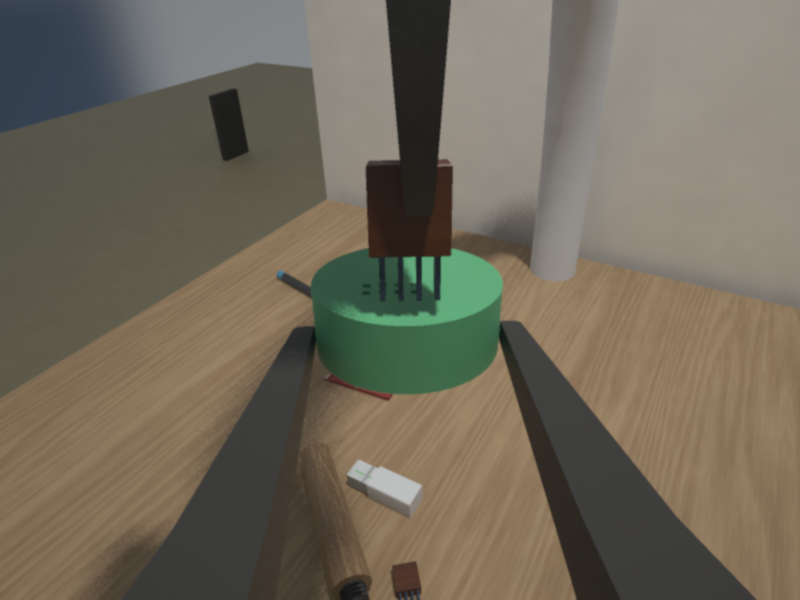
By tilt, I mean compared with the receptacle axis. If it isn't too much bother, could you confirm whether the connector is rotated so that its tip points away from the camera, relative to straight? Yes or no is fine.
No

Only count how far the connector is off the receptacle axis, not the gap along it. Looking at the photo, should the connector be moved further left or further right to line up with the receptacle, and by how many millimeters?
Further left, 3.9 mm

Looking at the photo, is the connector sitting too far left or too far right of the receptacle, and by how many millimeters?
Too far right, 3.9 mm

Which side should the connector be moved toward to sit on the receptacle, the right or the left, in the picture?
left

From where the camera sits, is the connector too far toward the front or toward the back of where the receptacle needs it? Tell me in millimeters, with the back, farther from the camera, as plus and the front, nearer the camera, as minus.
-11.1 mm

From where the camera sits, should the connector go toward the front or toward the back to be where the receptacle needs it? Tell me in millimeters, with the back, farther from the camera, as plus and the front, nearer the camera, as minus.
+11.1 mm
